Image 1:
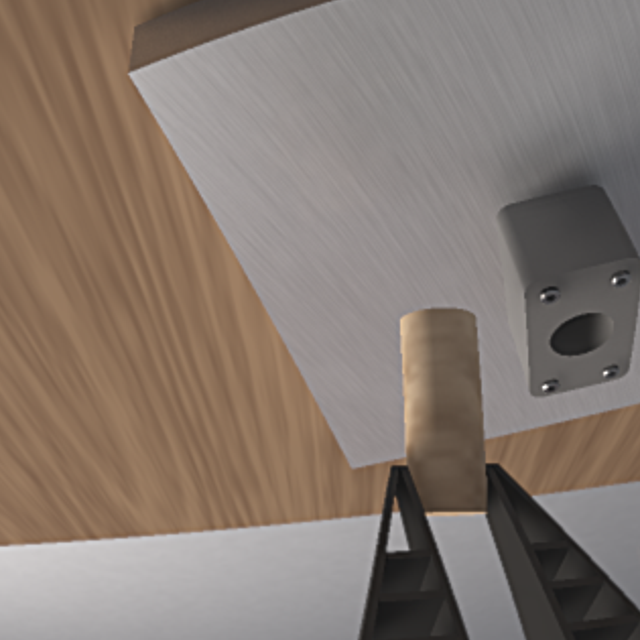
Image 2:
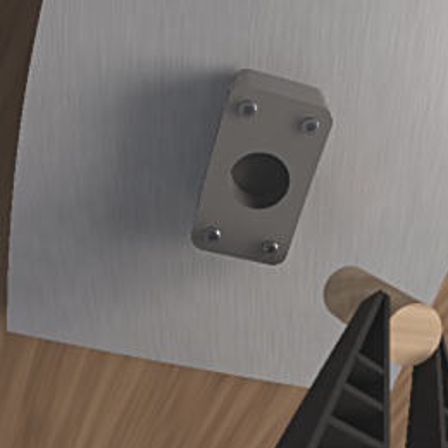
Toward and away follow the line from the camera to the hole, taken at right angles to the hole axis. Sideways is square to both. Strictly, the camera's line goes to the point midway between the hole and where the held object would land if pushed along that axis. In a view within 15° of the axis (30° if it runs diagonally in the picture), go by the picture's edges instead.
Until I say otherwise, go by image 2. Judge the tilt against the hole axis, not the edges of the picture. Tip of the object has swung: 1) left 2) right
1

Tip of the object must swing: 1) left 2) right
2

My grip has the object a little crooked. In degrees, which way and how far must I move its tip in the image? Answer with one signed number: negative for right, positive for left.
-17°

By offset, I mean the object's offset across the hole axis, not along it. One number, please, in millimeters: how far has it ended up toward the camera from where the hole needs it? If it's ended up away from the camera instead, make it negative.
-35.9 mm

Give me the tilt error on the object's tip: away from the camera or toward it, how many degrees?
Away from the camera, 13°

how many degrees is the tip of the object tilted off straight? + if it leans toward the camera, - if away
-13°

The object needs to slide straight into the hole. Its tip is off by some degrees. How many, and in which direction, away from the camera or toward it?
13 degrees, away from the camera.

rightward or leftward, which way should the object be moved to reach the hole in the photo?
leftward

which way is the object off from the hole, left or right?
right

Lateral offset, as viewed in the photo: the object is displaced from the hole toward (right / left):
Right
